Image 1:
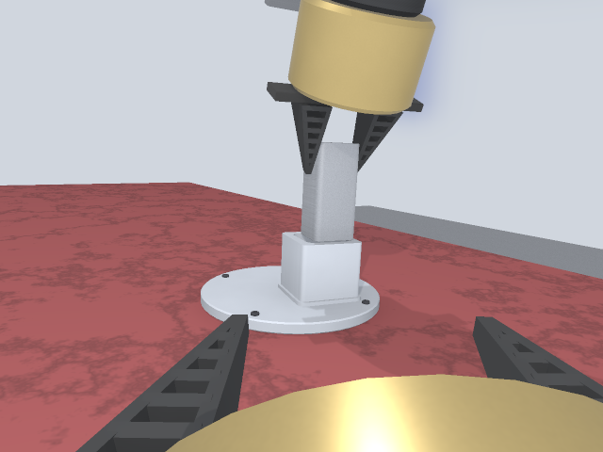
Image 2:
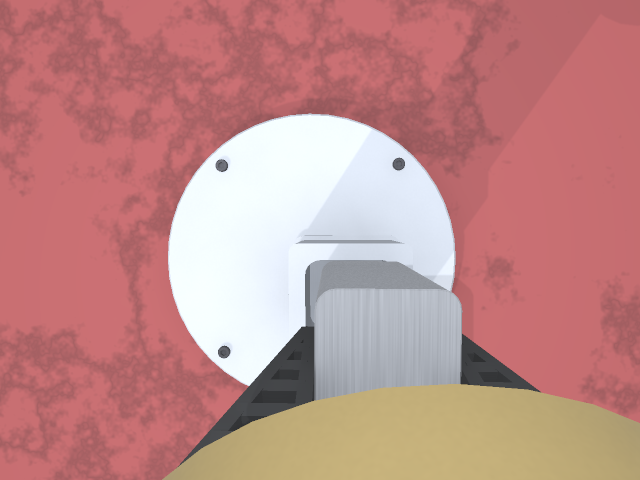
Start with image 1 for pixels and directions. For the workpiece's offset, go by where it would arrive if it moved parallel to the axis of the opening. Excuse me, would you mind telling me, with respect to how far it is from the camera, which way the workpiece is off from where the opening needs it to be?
Too far from the camera
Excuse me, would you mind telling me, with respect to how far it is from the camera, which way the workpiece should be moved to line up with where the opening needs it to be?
Nearer the camera
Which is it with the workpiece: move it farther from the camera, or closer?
Move it closer to the camera, 3 mm.
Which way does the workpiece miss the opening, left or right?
right
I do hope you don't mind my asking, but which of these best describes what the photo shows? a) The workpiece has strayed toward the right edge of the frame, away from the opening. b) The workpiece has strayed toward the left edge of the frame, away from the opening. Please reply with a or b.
a
